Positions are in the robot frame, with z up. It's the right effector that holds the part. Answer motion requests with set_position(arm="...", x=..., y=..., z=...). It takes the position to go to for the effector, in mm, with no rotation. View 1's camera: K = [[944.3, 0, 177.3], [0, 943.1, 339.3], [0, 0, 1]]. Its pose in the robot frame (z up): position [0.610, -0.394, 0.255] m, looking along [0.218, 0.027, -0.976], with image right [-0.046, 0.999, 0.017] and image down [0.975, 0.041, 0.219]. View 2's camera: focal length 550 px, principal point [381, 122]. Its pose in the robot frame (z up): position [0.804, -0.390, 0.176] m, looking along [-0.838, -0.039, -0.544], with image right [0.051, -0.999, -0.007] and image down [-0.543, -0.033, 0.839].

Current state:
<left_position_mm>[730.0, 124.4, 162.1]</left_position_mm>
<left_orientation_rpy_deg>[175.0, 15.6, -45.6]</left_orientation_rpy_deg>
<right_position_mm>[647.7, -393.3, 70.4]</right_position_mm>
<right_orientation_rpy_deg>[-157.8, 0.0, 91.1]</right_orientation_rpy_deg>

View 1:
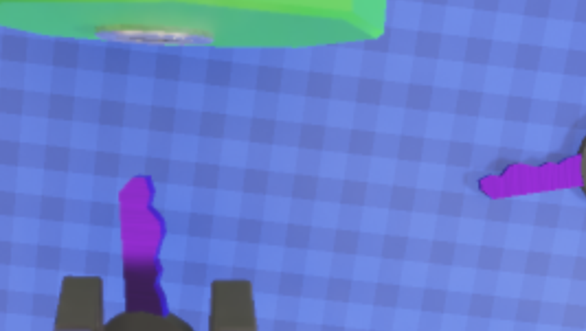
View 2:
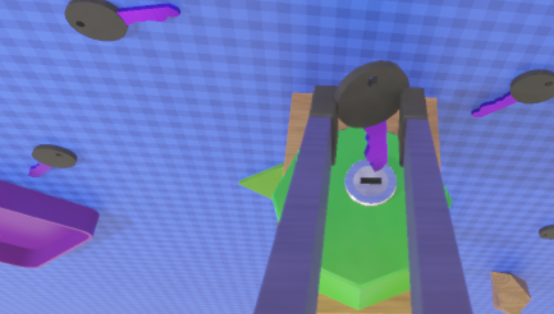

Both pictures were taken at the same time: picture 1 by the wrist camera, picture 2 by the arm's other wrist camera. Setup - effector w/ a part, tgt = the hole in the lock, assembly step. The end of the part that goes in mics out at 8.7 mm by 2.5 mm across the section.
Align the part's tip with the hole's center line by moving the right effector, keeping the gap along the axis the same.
set_position(arm="right", x=647.7, y=-392.0, z=63.0)
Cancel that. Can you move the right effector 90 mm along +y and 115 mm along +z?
set_position(arm="right", x=647.7, y=-303.3, z=185.4)
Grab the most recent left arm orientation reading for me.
[175.0, 15.6, -45.6]
